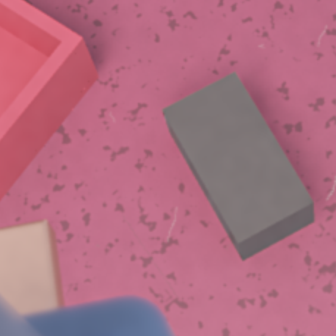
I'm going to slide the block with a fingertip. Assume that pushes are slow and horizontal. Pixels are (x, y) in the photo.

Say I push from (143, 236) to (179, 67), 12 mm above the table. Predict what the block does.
It slides, and turns clockwise by about 15° (seen from above).

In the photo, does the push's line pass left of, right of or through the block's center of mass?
Left of it

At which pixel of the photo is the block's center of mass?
(238, 166)

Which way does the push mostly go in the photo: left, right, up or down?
up
